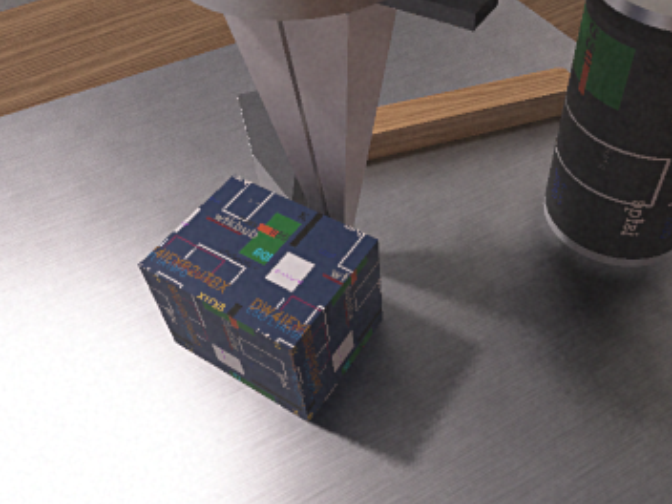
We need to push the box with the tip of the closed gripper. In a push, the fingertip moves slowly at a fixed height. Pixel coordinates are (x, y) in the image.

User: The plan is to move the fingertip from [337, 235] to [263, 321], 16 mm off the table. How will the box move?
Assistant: It slides along with almost no turn.
